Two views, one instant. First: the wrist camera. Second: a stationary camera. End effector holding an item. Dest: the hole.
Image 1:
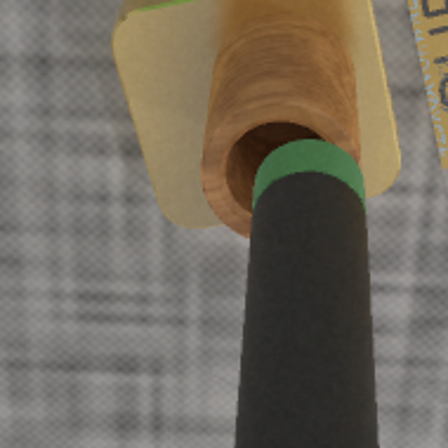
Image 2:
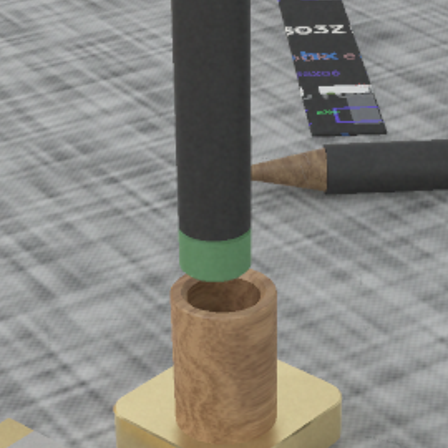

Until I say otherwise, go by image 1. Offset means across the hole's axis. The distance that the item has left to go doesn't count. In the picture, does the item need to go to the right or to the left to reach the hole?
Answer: It needs to go to the left.
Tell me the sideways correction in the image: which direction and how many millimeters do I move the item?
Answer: Left, 4 mm
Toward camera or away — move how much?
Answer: 3 mm away from the camera.
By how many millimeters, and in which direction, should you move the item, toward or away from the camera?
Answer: 3 mm away from the camera
